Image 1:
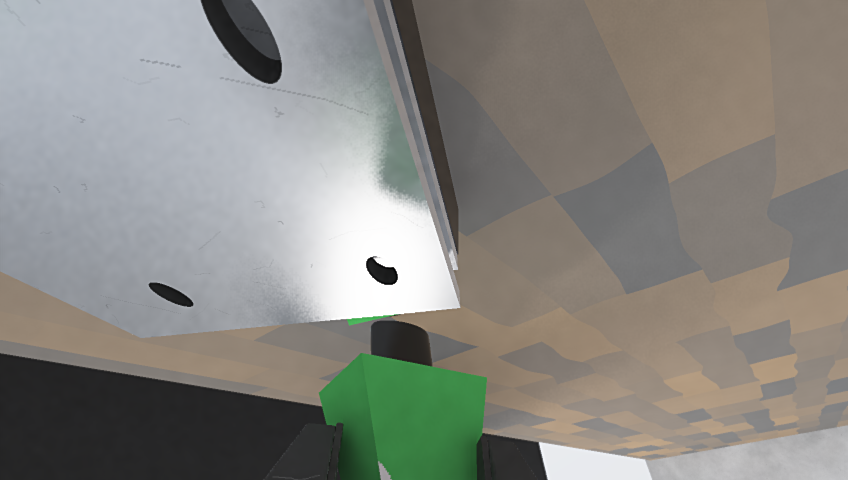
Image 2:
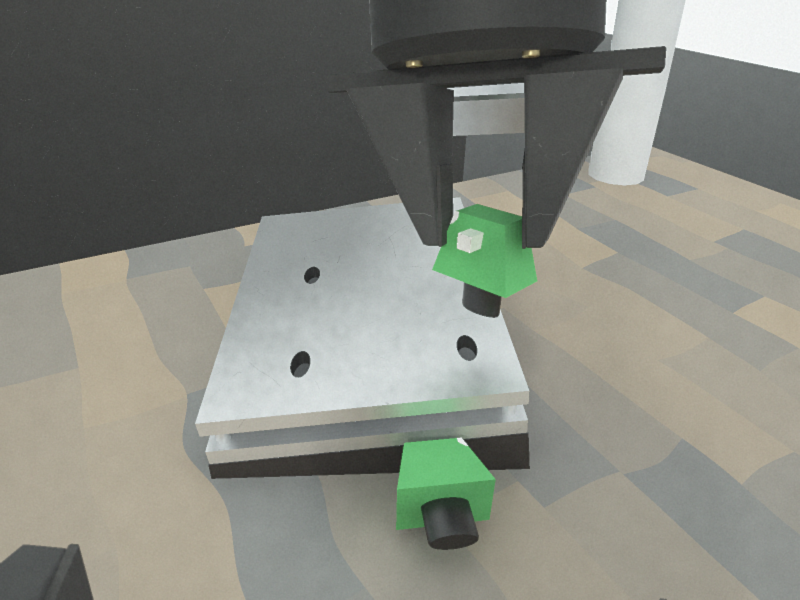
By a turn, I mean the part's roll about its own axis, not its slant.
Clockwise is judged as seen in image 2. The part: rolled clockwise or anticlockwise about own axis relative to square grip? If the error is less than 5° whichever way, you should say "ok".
Clockwise

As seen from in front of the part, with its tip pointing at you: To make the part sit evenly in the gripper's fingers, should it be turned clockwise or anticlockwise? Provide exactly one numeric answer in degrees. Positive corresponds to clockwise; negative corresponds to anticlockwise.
23.6

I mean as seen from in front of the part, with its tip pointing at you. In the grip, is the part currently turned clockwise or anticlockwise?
Anticlockwise
